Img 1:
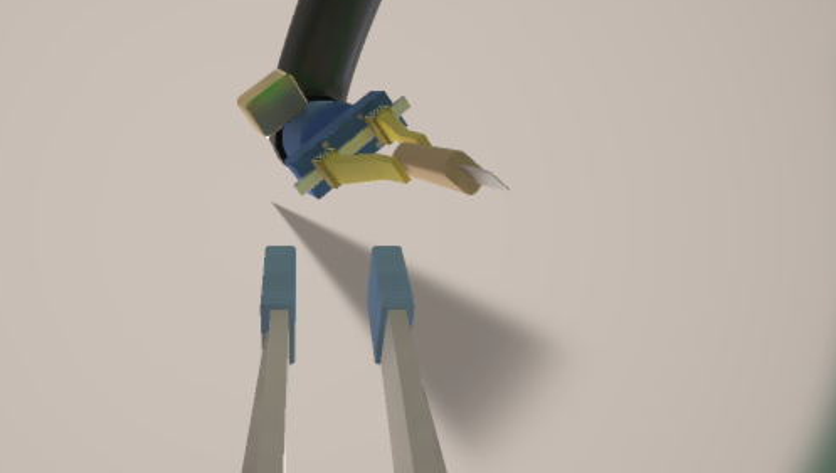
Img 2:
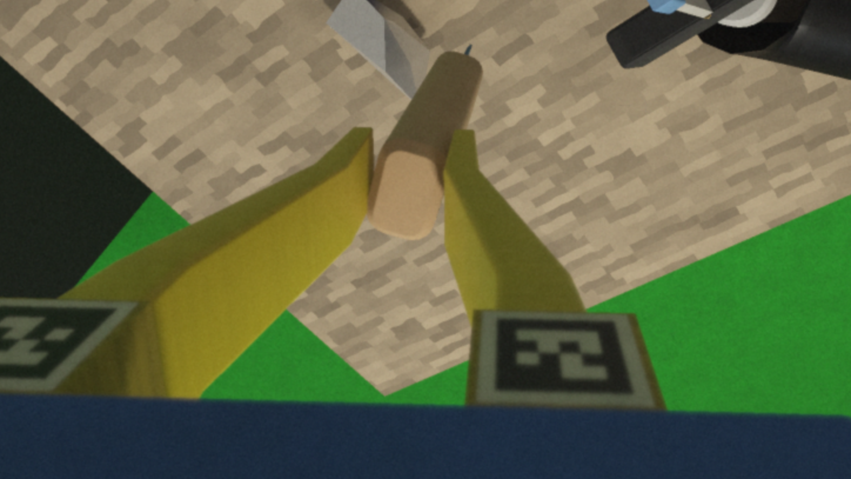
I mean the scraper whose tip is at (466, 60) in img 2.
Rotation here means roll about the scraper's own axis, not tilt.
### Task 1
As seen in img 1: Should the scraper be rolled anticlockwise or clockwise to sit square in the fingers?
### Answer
Clockwise
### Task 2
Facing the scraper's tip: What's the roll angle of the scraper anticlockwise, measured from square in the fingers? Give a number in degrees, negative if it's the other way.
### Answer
15
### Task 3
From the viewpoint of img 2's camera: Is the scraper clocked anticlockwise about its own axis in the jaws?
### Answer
No
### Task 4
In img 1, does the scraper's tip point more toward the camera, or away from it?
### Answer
Toward
